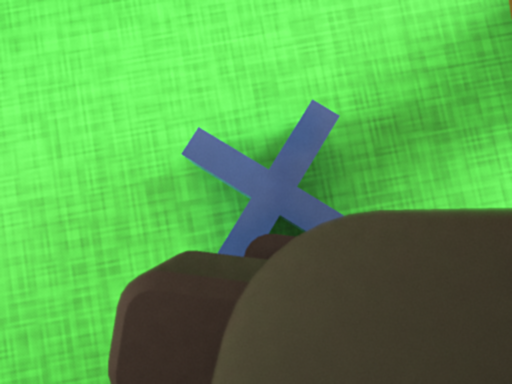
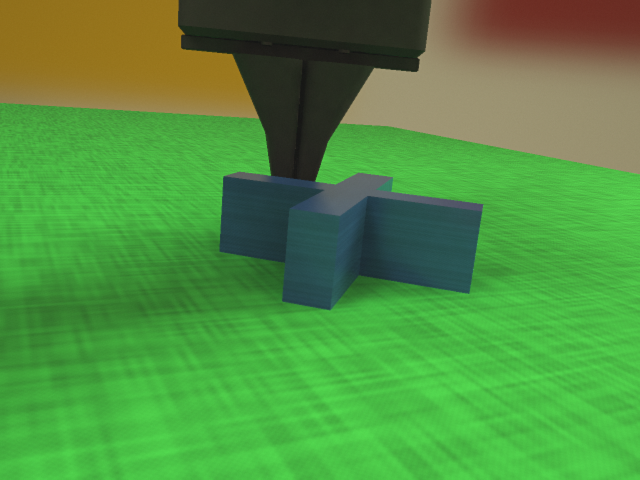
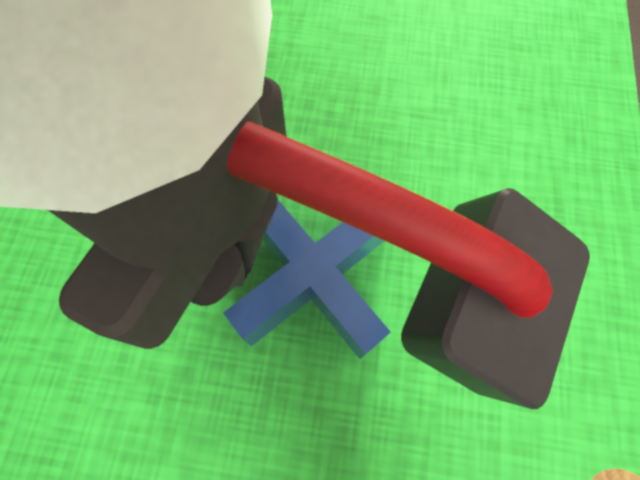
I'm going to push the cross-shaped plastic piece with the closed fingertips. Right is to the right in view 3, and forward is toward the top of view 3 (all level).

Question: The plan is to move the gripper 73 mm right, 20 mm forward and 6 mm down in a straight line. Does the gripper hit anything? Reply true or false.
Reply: true
